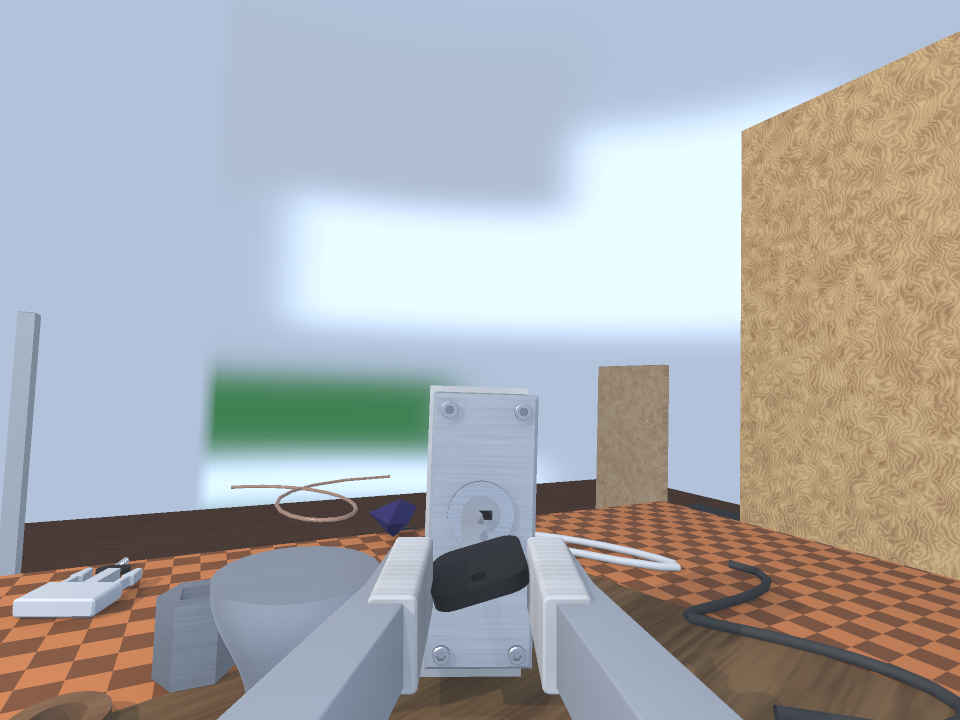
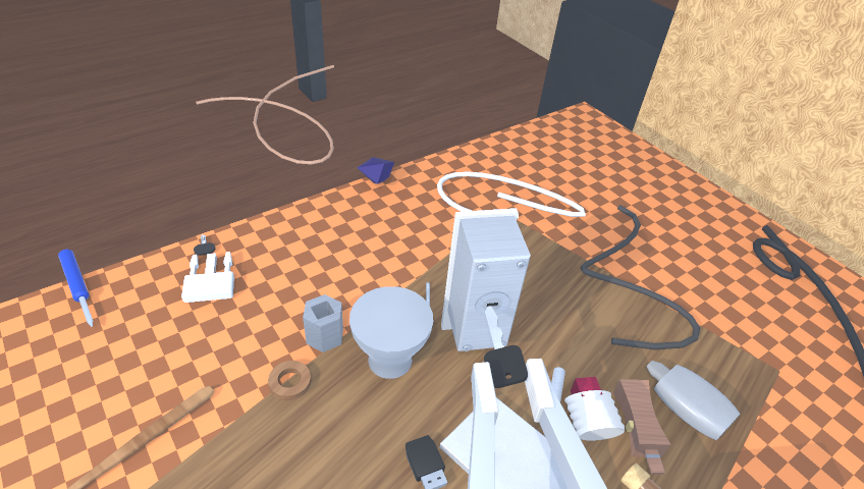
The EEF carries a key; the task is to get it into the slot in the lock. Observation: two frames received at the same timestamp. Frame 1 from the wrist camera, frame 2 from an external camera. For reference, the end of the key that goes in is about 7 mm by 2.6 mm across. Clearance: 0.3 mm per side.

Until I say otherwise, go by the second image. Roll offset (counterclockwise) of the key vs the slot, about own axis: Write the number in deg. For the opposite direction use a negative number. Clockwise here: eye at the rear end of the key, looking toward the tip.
18
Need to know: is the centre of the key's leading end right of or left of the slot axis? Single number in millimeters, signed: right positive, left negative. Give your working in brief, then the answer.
Tip at [489, 307], slot at [492, 304]
Gap along the axis ≈ 4.0 mm
Pushed straight in, it lands at [487, 302]
Its miss has a component of 3.7 px left
Scale that way ≈ 1.57 px/mm
Offset = 3.7 / 1.57 = 2.4 mm
Answer: -2.4
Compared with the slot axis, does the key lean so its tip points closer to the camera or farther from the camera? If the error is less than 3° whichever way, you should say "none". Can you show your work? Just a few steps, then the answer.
If it were straight, the key would be seen about 53° from end-on
It's seen about 58° from end-on
Its rear end leans 58 - 53 = 5° farther from the camera, so its tip points closer to the camera
Answer: Closer
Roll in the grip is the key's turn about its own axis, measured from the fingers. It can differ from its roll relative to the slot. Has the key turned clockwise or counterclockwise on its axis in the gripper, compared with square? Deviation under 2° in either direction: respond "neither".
Counterclockwise
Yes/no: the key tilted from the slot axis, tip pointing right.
Yes
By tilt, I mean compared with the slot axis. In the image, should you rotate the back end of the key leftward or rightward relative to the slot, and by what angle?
Rightward, 2°
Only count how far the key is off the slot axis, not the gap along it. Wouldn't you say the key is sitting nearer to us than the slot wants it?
Yes
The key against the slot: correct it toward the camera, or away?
away
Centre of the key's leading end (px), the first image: [471, 510]
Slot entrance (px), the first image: [481, 515]
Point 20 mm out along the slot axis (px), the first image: [485, 532]
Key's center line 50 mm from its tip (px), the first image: [481, 586]
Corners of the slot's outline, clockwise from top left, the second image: [487, 303], [498, 302], [497, 305], [486, 306]
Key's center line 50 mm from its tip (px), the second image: [509, 378]
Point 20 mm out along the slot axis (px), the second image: [500, 329]
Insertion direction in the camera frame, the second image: [-0.18, -0.68, 0.71]
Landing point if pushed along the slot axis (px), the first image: [471, 507]
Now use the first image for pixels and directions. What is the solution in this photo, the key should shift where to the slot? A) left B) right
B
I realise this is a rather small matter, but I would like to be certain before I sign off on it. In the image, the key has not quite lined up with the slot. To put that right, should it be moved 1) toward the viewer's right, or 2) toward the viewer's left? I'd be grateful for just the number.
1
